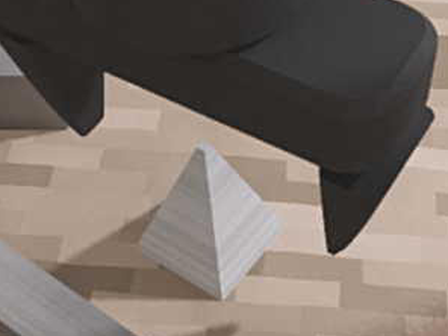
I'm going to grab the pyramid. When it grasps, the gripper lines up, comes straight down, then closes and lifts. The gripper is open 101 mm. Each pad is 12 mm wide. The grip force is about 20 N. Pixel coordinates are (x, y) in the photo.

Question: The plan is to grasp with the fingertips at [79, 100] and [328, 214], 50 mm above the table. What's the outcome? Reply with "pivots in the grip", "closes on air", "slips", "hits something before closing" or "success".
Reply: success
